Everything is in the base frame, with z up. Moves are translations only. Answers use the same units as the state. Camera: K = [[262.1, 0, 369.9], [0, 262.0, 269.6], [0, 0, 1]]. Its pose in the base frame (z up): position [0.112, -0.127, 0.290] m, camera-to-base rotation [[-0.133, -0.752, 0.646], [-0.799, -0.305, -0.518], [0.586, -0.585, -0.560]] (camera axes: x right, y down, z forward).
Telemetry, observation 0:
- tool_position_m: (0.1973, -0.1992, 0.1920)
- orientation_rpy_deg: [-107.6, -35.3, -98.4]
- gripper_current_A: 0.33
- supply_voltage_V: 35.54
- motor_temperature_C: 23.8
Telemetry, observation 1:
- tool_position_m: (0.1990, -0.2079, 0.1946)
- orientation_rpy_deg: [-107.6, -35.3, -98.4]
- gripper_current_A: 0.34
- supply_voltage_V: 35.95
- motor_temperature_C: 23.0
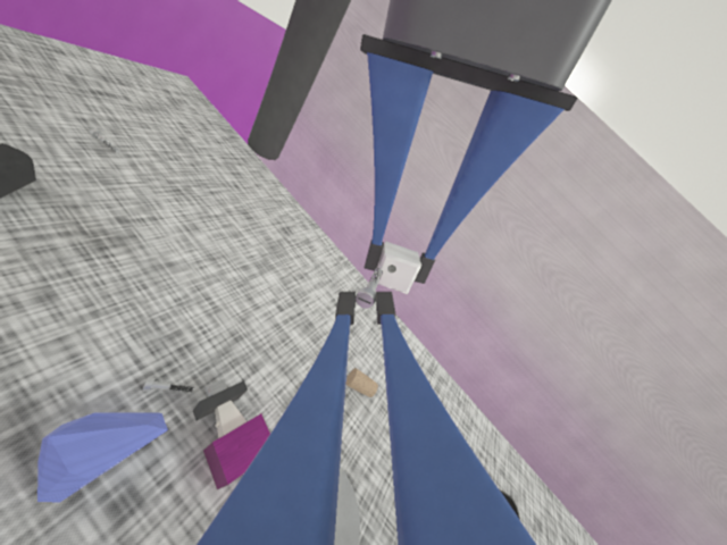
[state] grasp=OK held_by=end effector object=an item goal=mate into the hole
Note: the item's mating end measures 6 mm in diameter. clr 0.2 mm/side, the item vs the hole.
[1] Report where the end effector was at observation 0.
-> (0.1973, -0.1992, 0.1920)
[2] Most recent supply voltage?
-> 35.95 V
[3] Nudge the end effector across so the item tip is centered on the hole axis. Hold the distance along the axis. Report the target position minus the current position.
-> (-0.0010, -0.0057, 0.0066)
